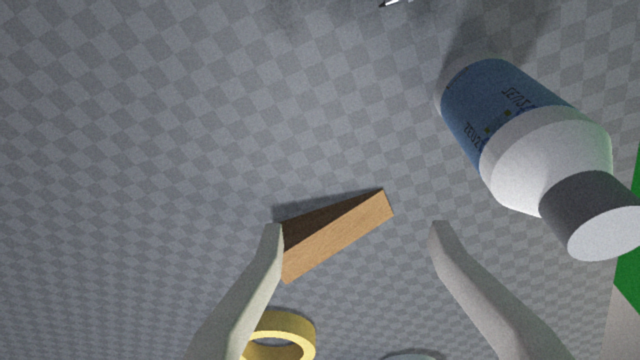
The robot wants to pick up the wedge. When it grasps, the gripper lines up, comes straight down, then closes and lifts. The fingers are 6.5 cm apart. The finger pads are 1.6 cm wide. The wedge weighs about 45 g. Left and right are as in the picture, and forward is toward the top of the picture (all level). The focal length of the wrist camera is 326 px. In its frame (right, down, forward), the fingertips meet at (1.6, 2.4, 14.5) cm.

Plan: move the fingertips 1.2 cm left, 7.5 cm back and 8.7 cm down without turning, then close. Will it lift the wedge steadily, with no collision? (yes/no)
no

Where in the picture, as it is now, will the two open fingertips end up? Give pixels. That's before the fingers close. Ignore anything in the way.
(283, 218) and (364, 217)

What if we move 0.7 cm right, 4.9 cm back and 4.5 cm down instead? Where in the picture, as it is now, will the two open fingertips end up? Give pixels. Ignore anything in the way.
(304, 235) and (405, 233)

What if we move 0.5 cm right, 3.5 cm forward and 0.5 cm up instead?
(289, 180) and (467, 177)
